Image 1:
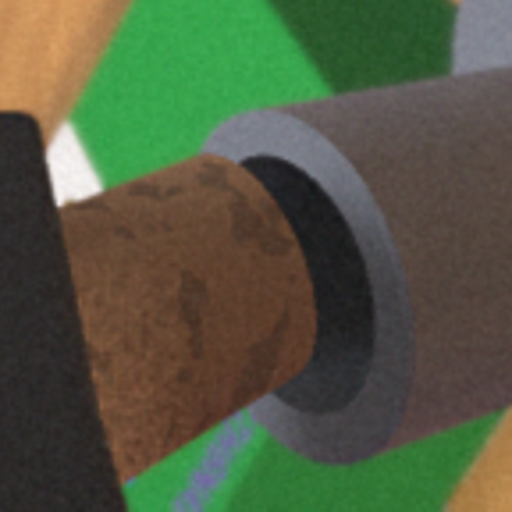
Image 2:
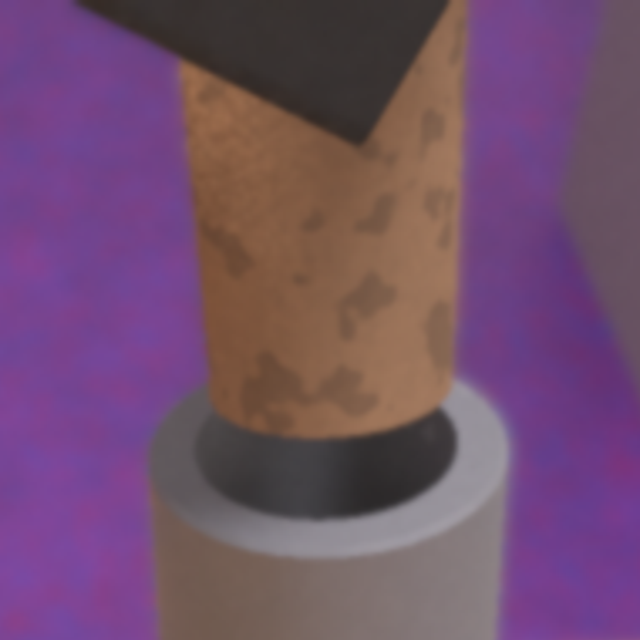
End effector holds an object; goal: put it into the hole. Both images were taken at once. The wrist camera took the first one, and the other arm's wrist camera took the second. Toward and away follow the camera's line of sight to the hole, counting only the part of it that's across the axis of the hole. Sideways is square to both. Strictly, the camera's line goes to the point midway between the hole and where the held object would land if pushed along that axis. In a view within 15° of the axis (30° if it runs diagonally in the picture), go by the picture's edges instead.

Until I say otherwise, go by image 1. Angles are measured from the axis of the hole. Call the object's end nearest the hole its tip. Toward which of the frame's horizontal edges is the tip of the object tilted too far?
Toward the top edge
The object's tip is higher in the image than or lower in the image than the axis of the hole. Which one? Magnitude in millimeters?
higher, 1.6 mm
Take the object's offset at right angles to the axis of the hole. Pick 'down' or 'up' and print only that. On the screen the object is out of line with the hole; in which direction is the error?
up
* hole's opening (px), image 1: [286, 280]
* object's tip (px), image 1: [239, 264]
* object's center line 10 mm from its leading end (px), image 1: [131, 317]
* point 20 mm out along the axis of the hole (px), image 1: [73, 336]
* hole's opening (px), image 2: [325, 443]
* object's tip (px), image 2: [329, 386]
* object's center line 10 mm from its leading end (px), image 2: [325, 213]
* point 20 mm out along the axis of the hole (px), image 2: [325, 125]
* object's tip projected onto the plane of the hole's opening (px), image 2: [329, 462]
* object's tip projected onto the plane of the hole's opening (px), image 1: [290, 251]
